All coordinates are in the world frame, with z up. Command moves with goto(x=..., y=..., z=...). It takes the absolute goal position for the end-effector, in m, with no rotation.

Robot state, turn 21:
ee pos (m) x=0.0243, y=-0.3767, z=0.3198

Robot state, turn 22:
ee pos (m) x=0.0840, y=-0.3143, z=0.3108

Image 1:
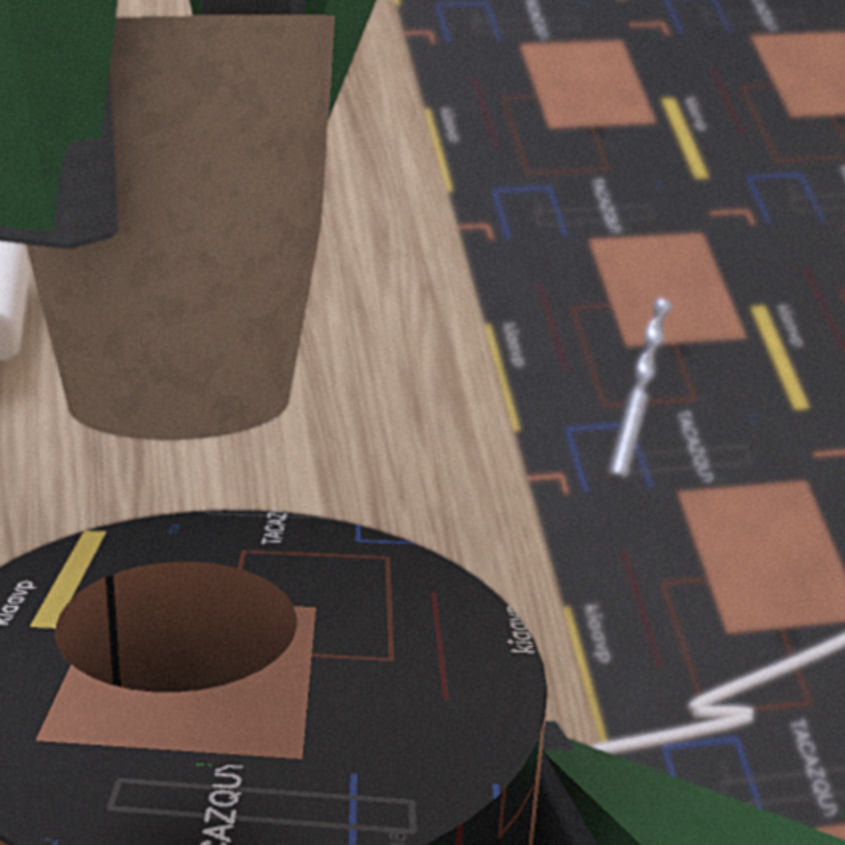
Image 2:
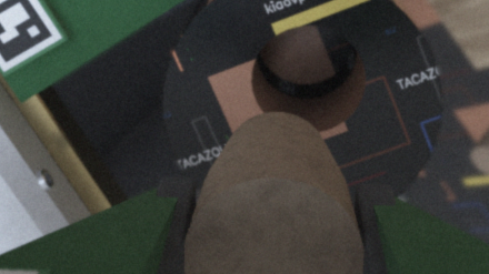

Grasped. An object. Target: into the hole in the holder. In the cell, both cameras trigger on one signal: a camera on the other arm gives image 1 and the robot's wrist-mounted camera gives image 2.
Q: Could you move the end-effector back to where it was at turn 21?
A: goto(x=0.0243, y=-0.3767, z=0.3198)

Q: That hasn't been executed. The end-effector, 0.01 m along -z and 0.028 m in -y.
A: goto(x=0.0840, y=-0.3423, z=0.3008)
